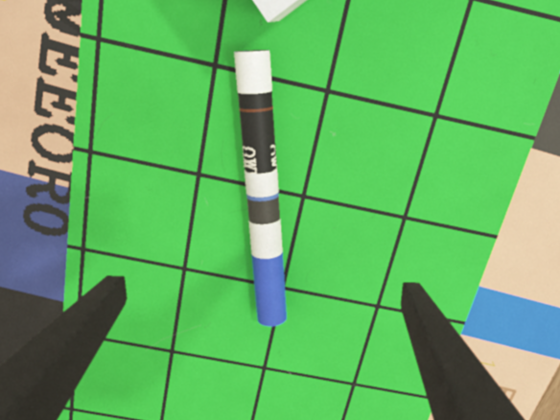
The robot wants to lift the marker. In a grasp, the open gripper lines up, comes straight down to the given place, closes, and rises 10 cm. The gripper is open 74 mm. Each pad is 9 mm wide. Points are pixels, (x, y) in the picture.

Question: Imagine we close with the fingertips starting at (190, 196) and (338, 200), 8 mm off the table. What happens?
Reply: It's held firmly, and lifts cleanly.
